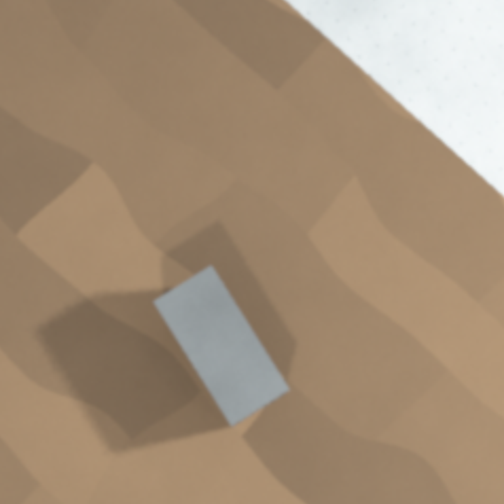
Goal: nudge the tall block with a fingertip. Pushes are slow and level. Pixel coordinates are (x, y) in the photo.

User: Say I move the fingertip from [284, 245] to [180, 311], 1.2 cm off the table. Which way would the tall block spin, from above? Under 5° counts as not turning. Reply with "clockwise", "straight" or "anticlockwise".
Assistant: anticlockwise
